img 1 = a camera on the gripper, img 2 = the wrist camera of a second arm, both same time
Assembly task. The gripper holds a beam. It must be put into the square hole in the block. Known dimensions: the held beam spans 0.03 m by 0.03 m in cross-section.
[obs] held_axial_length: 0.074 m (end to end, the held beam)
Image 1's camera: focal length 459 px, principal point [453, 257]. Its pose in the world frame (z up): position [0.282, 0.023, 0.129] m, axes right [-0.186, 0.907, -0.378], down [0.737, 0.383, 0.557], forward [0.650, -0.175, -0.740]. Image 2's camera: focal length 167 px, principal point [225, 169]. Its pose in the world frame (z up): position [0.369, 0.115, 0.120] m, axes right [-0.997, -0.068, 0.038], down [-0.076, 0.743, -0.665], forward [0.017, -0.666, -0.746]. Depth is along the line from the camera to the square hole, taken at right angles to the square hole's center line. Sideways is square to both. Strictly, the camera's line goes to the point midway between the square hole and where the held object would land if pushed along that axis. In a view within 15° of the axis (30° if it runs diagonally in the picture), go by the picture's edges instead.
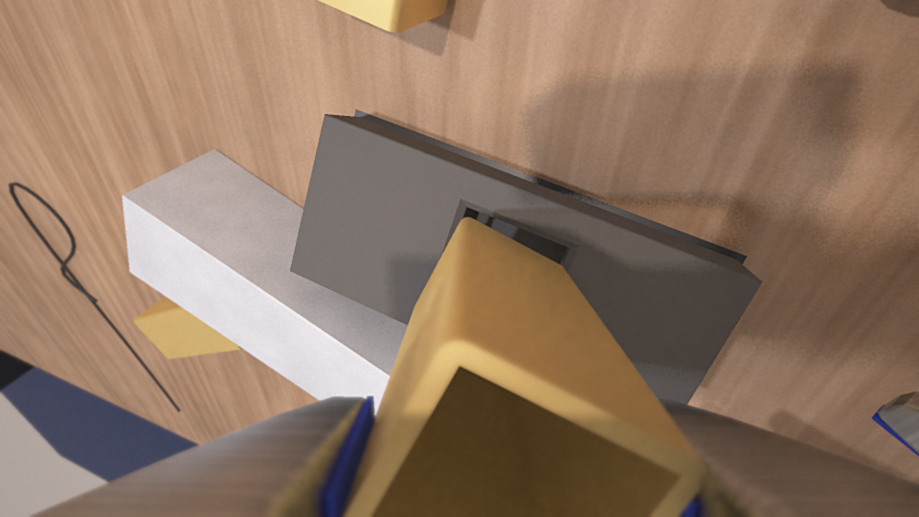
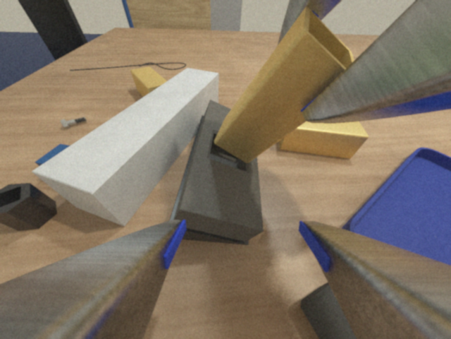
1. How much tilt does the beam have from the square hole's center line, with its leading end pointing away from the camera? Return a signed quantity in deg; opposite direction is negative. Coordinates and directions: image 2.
11

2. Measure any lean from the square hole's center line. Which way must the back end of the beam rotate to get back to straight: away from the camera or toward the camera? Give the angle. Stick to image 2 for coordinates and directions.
Away from the camera, 11°

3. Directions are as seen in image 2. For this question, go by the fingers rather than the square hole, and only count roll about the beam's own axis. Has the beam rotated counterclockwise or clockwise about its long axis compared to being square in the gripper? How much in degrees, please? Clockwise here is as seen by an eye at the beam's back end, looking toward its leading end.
29° clockwise

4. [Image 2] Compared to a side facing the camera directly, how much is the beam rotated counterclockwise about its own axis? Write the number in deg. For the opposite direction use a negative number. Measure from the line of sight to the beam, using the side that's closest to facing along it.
18

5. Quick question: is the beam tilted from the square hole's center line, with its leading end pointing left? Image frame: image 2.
Yes

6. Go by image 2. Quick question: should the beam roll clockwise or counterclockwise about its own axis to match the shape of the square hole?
Counterclockwise

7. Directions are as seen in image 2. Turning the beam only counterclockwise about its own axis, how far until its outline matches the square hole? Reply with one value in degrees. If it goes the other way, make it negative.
8

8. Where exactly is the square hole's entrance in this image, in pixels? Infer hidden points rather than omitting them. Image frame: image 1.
[496, 277]

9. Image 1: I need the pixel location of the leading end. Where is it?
[487, 291]

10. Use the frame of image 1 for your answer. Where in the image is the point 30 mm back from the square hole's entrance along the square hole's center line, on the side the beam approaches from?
[470, 316]

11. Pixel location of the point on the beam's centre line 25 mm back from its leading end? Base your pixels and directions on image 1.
[491, 329]

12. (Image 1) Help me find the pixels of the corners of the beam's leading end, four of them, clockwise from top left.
[464, 214], [568, 268], [510, 363], [411, 313]

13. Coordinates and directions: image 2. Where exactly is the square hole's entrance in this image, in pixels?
[230, 149]

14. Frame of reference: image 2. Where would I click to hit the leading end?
[236, 139]

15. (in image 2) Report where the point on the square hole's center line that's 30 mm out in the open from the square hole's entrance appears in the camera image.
[248, 120]

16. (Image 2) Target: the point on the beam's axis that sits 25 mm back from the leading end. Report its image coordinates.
[257, 118]

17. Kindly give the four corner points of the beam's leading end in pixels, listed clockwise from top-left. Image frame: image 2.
[226, 115], [256, 136], [248, 164], [213, 142]

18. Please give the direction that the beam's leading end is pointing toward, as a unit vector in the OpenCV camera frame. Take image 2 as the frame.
[-0.46, 0.38, 0.80]

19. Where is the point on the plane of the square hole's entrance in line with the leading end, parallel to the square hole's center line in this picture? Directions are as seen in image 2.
[230, 149]

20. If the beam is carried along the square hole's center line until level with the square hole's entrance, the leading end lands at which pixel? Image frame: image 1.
[497, 278]
